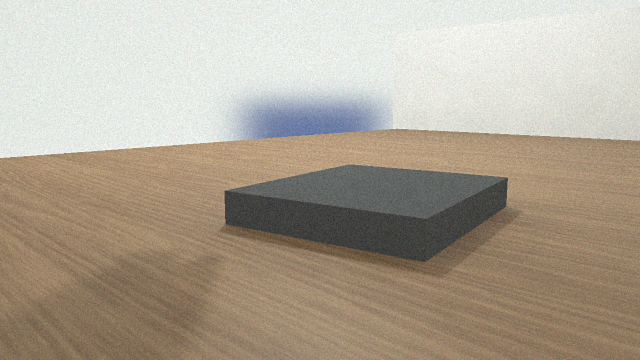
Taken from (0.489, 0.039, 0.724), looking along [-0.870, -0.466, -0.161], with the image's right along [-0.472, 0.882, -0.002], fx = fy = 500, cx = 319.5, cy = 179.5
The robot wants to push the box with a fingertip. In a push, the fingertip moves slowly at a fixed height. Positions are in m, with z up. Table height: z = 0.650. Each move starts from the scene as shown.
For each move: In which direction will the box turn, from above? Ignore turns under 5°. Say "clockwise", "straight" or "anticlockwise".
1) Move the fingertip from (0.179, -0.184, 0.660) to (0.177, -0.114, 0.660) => clockwise
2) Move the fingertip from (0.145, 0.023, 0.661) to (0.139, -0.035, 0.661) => anticlockwise
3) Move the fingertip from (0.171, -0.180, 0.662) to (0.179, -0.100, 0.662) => clockwise
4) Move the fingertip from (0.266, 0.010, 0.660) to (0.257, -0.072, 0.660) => clockwise
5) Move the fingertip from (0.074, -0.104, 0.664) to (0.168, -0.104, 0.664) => anticlockwise
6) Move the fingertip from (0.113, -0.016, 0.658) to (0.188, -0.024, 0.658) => clockwise
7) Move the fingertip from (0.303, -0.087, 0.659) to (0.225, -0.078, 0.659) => straight
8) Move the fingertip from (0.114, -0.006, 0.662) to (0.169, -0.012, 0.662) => clockwise
